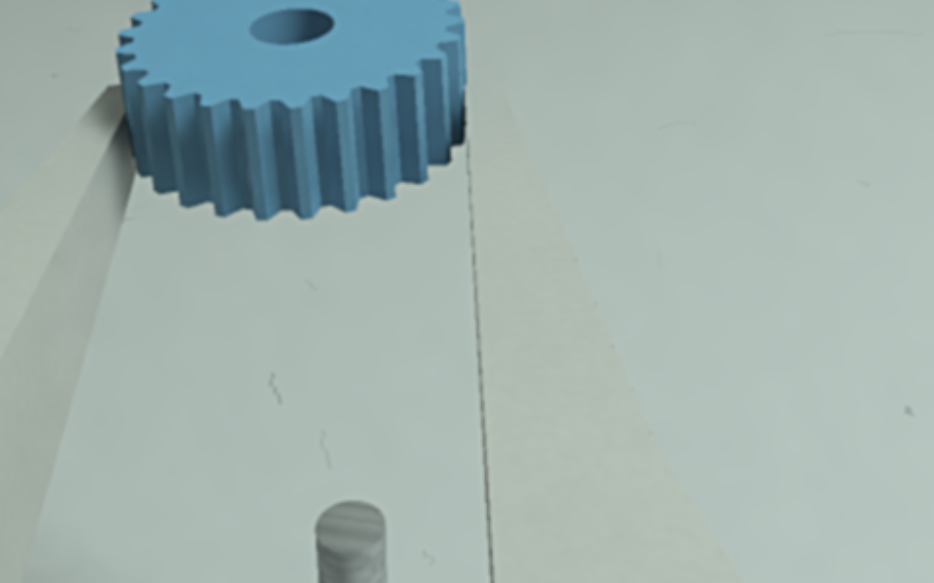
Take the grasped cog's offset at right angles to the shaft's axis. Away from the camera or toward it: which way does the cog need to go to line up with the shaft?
toward

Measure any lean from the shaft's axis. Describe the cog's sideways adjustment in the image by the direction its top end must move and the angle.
Right, 2.2°

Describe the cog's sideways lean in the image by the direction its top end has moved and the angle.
Left, 2.2°

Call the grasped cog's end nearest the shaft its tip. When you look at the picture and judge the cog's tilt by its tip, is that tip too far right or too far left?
The tip is too far right.

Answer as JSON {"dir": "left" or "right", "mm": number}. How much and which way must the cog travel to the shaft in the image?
{"dir": "right", "mm": 2.8}

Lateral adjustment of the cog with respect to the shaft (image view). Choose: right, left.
Right
